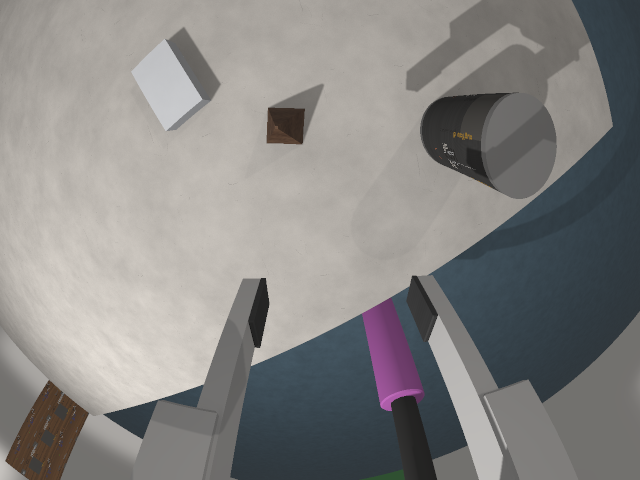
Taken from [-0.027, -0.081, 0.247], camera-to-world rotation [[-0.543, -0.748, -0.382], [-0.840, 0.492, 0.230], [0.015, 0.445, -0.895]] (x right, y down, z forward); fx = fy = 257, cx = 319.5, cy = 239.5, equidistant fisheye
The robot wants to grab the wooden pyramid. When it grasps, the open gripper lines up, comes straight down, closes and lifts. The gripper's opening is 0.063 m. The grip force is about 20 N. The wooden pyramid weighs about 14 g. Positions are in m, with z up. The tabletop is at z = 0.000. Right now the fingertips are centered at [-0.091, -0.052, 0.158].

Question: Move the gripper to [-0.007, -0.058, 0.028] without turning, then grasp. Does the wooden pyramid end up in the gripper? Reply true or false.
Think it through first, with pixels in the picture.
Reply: Open fingertips: [242, 118] and [317, 115]
Their height above the table: 0.028 m
Way in: clear.
The fingers overlap it by 0.026 m from their tips.
Width at the pads: 0.017 m
Once gripped, the pads press on it about 15° from head-on.
Weight: about 14 g
Center of mass: [283, 126], 0.005 m horizontally from the middle of where it's gripped
The pads can hold that.
Answer: true
